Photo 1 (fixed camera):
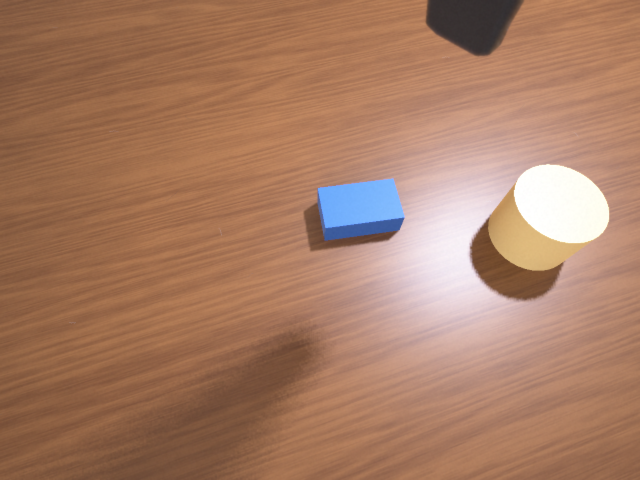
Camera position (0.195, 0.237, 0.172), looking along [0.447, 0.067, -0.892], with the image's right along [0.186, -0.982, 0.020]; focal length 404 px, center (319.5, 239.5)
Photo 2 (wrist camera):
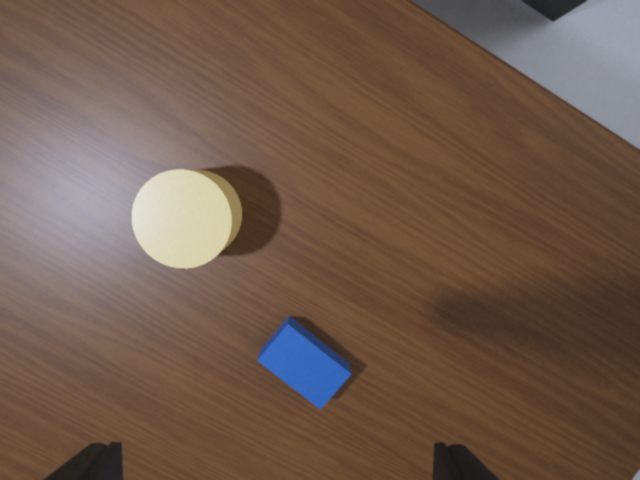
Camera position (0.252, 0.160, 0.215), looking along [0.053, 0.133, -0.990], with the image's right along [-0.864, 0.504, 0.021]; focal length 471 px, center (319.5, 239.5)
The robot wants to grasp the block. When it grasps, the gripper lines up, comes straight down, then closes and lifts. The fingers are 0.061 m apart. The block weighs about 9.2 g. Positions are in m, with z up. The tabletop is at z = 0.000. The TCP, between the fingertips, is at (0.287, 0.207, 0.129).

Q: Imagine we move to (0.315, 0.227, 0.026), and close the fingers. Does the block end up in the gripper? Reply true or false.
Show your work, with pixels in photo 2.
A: Open fingertips: (189, 386) and (334, 387)
Their height above the table: 0.026 m
Way in: clear.
Between the pads: nothing. They close 0.013 m short of it.
Answer: false

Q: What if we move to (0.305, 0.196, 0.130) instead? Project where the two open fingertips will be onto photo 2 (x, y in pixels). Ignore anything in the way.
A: (5, 473) and (323, 474)

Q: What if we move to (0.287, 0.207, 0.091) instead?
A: (176, 382) and (397, 384)

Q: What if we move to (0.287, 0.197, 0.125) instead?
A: (103, 414) and (403, 415)

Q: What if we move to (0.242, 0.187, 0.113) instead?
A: (271, 255) and (546, 258)

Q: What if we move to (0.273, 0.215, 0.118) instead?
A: (213, 437) and (488, 438)

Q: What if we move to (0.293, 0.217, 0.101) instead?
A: (164, 443) and (399, 444)
